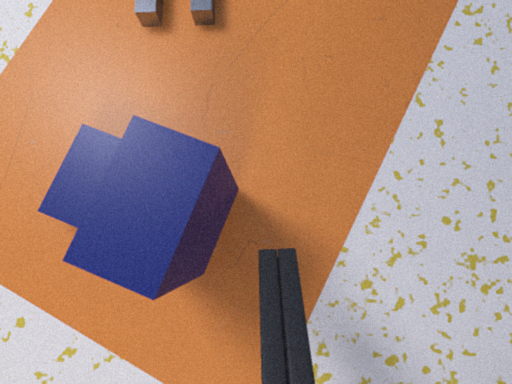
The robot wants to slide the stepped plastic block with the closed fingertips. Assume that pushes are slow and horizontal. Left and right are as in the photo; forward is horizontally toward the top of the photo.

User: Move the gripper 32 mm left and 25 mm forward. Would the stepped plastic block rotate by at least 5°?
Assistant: Yes.

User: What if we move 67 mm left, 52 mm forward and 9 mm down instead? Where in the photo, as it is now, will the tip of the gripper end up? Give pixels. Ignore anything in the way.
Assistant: (110, 133)

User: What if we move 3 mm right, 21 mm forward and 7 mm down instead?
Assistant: (284, 208)

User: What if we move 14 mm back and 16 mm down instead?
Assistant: (275, 301)

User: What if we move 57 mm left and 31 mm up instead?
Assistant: (52, 276)
